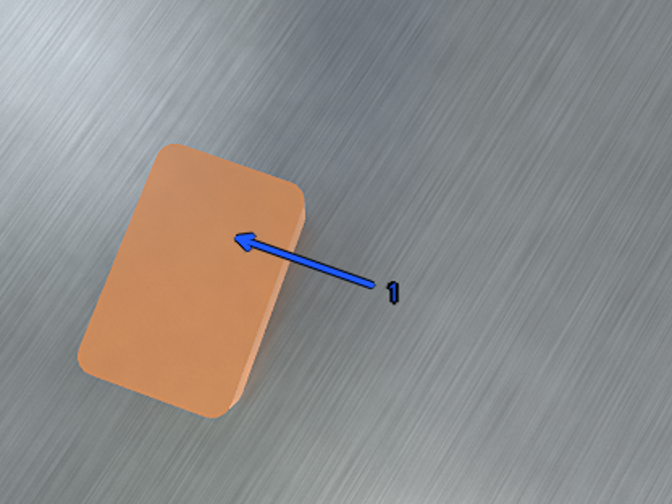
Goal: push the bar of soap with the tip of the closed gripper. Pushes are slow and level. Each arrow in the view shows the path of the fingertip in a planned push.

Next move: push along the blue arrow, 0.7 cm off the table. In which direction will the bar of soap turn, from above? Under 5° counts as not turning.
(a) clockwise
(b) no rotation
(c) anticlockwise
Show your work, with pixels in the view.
The push goes from (371, 285) to (238, 238).
In the view, it goes mostly left.
The center of mass is at (201, 279).
The push's line passes above the center of mass.
Pushing left, above the center of mass, turns it counterclockwise.
Answer: c
